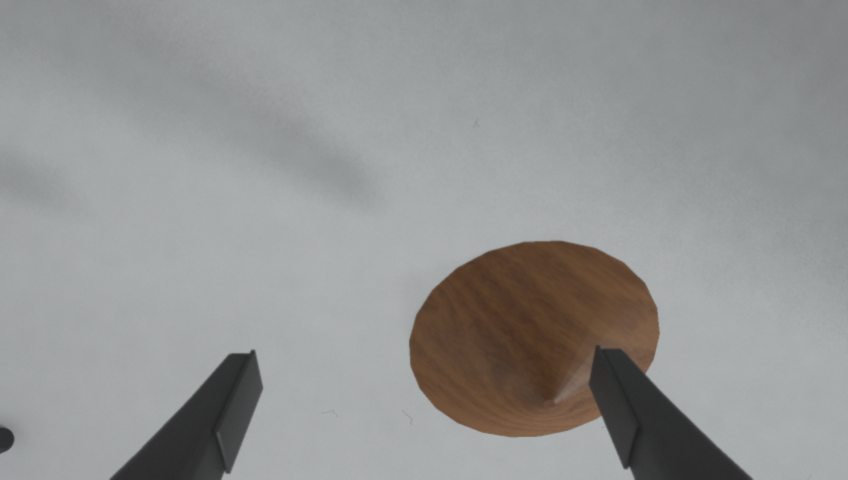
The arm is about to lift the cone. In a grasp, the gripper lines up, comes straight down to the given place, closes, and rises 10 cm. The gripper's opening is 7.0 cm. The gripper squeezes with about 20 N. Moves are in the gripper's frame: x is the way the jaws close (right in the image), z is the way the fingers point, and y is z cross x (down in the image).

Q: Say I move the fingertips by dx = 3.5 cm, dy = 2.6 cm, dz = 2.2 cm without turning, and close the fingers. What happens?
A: It slips out of the fingers as they lift.
